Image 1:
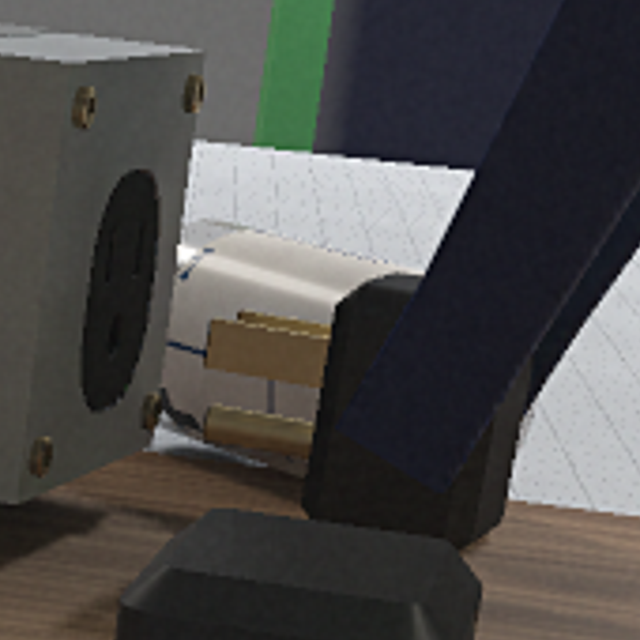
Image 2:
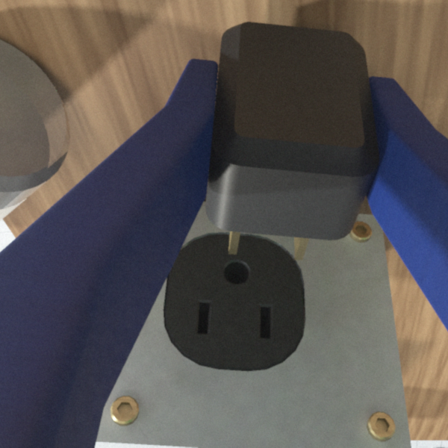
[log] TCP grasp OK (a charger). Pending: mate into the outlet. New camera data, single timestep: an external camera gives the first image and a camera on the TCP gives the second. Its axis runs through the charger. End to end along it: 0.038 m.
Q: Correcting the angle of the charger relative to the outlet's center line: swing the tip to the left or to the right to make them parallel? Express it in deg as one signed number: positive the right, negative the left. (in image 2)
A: 0

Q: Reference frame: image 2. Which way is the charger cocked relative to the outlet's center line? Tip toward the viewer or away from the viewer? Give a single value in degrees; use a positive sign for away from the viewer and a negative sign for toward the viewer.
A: -1

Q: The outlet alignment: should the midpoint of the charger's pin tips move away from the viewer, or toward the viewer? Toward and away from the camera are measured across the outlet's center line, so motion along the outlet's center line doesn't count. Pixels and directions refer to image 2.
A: toward

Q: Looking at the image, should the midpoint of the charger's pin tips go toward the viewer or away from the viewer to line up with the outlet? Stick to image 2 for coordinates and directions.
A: toward

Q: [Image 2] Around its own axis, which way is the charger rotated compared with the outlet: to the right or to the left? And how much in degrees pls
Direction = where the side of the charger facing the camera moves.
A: 1° left

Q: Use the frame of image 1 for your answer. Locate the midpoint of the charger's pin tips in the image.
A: (214, 377)

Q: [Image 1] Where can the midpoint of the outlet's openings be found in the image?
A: (121, 291)

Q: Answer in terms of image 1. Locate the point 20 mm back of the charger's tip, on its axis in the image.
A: (364, 404)

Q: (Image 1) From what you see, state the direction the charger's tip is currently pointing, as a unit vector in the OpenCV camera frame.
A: [-0.91, -0.23, 0.36]

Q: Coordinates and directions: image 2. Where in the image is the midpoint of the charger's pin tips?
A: (265, 223)

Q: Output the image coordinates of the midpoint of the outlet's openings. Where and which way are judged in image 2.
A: (235, 296)

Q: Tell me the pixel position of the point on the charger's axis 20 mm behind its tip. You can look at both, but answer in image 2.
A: (280, 157)

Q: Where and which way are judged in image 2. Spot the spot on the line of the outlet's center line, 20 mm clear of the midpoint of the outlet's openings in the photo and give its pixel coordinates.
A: (244, 245)

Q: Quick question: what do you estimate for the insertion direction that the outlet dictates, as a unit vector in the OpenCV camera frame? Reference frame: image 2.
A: [-0.09, 0.64, 0.77]

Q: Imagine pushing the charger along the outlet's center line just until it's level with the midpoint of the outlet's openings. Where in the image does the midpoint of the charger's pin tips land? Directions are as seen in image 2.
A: (257, 262)

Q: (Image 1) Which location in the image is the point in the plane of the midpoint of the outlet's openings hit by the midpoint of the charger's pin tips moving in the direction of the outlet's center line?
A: (102, 359)

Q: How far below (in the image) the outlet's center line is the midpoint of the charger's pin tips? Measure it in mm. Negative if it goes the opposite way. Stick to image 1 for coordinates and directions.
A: 9.1

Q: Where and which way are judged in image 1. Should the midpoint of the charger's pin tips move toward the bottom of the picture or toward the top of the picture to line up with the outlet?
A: up

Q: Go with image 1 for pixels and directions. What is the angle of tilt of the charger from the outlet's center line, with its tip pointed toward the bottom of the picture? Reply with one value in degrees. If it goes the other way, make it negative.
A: -1
